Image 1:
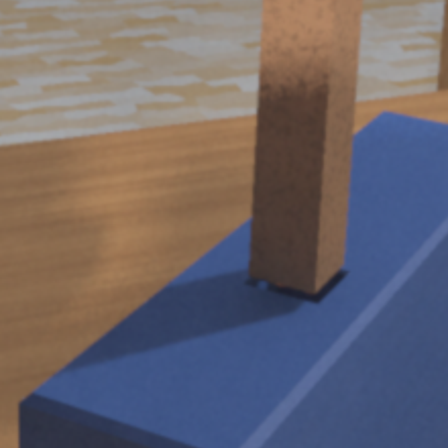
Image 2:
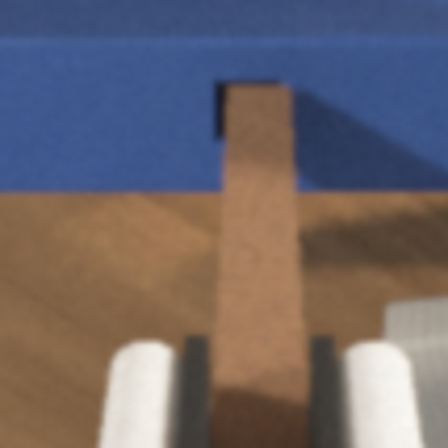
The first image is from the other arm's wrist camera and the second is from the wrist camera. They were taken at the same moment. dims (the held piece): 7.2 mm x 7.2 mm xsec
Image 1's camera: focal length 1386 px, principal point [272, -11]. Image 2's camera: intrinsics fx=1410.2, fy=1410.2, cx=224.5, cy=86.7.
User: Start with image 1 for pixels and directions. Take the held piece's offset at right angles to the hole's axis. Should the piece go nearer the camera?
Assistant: No
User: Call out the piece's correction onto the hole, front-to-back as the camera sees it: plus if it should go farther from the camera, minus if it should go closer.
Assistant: +1.3 mm
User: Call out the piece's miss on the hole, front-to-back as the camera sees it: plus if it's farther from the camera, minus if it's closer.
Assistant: -1.3 mm
